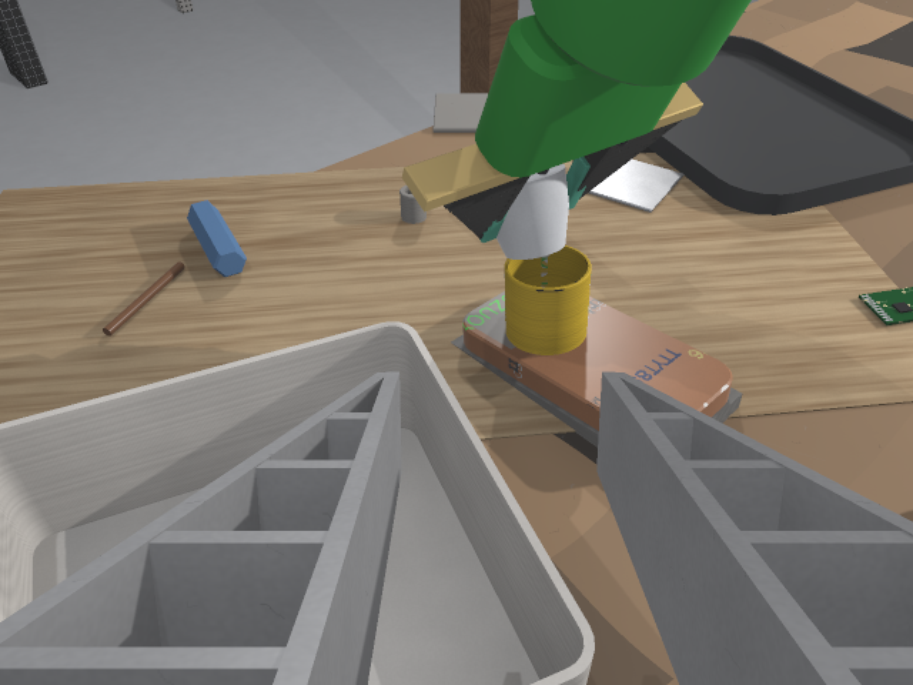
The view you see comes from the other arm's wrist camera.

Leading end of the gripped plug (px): (535,249)
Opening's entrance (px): (547,264)
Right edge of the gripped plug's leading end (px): (565,243)
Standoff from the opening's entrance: 7 mm
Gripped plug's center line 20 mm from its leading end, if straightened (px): (535,203)
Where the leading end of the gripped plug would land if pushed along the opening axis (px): (534,263)
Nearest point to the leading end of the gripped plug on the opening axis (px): (548,250)

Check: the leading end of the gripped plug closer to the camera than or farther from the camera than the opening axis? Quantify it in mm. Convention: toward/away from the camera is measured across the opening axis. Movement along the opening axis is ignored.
Farther, 1 mm

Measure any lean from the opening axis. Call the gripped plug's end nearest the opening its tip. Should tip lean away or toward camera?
away

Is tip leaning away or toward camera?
toward
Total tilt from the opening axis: 18 degrees
